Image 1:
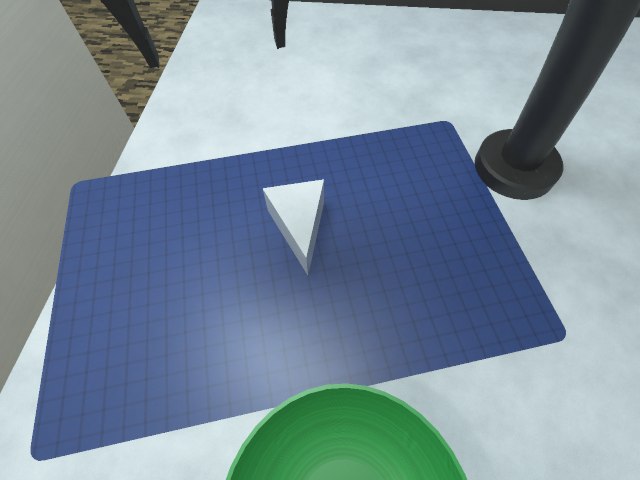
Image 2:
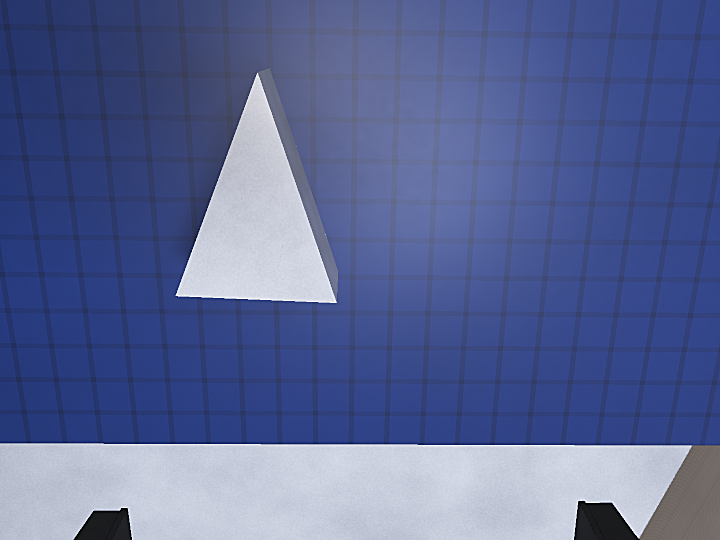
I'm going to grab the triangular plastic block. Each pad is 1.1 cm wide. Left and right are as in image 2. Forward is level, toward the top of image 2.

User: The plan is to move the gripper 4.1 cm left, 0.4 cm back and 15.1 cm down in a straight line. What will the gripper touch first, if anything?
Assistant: Nothing
